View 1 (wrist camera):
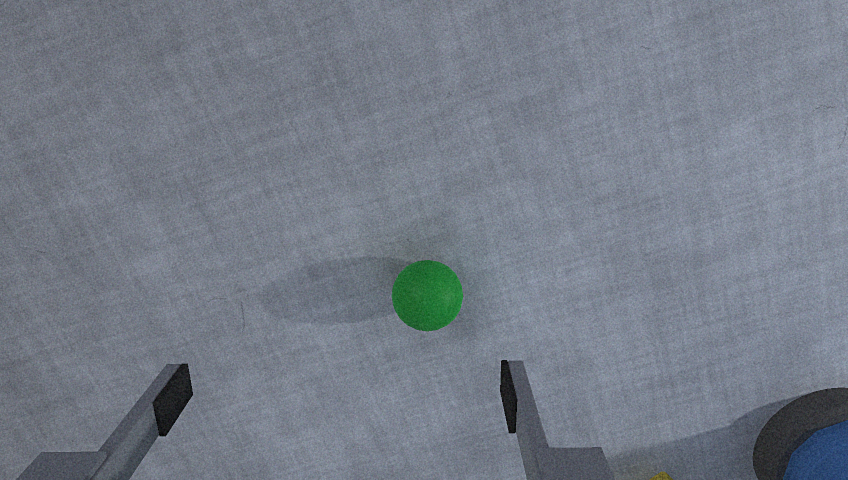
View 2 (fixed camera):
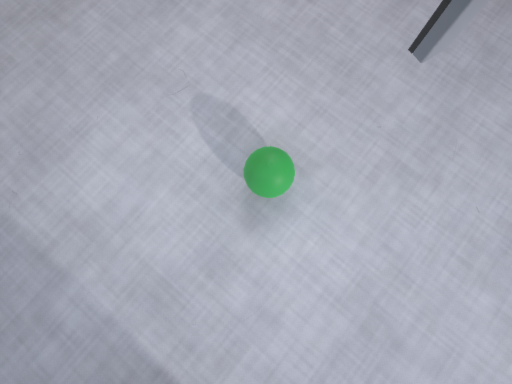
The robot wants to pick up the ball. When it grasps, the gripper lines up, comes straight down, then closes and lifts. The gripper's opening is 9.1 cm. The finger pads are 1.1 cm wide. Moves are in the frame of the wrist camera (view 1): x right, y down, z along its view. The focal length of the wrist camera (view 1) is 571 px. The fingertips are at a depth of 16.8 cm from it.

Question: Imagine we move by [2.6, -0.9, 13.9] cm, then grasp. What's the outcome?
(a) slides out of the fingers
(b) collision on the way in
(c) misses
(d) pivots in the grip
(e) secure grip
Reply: e
